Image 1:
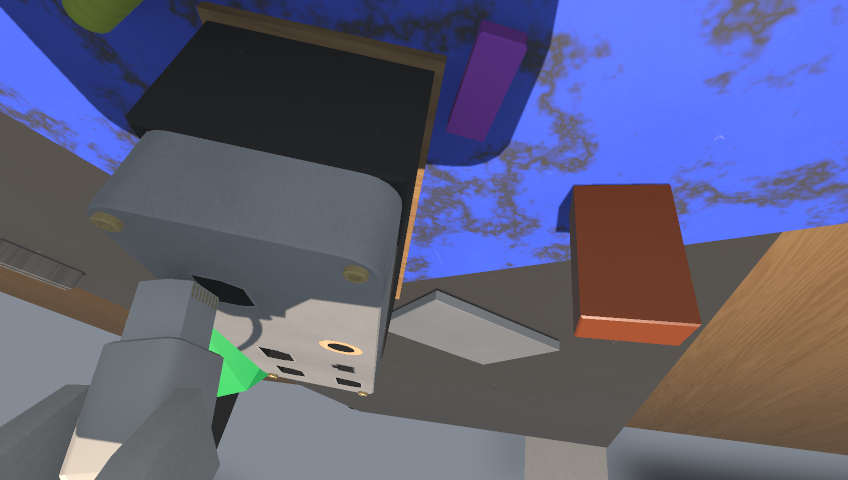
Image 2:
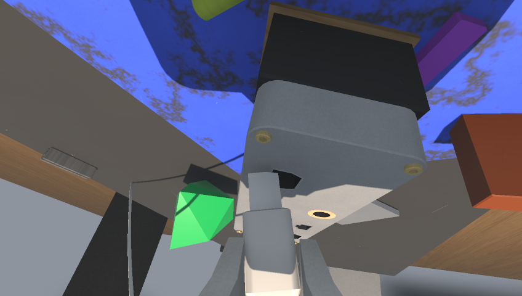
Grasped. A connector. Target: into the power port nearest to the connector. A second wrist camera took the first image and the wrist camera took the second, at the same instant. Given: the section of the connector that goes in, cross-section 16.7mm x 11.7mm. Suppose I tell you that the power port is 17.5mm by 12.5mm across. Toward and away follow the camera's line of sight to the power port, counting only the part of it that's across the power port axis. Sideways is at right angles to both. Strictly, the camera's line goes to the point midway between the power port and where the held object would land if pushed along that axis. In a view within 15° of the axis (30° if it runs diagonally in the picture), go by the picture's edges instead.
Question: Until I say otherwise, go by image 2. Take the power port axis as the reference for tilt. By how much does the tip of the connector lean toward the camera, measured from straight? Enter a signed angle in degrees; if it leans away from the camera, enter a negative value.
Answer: 2°
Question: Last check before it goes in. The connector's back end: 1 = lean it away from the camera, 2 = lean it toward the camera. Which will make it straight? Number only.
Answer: 2
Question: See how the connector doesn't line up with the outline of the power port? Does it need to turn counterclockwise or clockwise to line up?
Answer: clockwise
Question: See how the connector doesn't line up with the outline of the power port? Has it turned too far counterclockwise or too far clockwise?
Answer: counterclockwise
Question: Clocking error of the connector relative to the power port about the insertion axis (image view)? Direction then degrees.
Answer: CCW 11 deg
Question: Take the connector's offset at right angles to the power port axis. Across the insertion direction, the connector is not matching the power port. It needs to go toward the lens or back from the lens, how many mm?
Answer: Back from the lens, 3.8 mm.
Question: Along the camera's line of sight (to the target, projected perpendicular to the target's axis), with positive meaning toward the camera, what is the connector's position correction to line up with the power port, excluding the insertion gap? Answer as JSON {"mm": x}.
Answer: {"mm": -3.8}
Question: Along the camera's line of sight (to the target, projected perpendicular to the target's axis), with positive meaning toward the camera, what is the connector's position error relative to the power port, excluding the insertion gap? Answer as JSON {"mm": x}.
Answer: {"mm": 3.8}
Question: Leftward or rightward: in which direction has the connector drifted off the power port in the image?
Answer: Leftward
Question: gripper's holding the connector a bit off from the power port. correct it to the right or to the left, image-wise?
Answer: to the right
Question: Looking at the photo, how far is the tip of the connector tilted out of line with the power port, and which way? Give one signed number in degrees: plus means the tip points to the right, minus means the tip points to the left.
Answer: -14°
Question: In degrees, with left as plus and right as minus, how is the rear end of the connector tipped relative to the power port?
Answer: -14°
